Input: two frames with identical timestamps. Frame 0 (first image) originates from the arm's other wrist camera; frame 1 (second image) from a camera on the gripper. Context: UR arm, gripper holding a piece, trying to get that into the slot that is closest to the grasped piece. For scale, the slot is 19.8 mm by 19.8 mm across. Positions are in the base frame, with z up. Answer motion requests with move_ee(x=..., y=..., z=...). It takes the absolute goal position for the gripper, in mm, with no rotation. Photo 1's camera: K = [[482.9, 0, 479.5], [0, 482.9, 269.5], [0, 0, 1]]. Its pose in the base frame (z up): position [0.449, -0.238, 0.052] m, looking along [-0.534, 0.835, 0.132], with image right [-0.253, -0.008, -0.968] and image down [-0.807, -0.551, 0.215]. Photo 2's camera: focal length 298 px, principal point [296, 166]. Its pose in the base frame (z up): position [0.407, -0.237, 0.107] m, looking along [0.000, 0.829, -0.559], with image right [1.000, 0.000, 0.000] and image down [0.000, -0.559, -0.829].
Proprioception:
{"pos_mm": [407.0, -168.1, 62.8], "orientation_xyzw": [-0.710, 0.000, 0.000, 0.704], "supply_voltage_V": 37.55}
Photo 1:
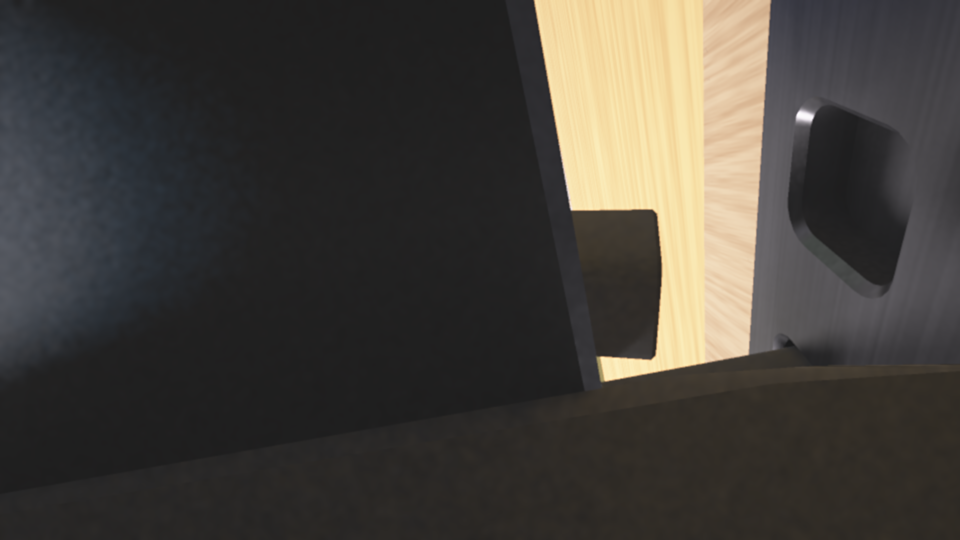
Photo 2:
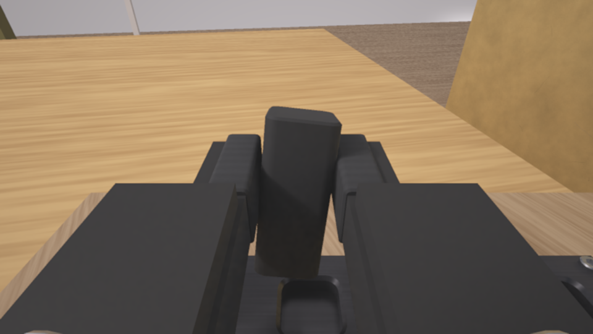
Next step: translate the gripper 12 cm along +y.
move_ee(x=407.0, y=-48.1, z=62.8)
